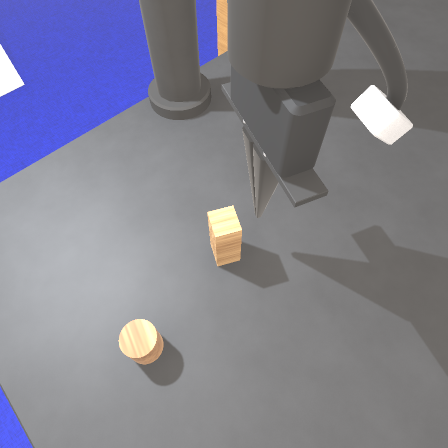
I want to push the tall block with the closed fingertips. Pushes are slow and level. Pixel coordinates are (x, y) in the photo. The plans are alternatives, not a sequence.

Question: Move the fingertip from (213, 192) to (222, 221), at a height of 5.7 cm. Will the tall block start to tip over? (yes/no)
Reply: yes

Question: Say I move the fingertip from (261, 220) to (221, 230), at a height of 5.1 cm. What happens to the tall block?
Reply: It starts to tip over.
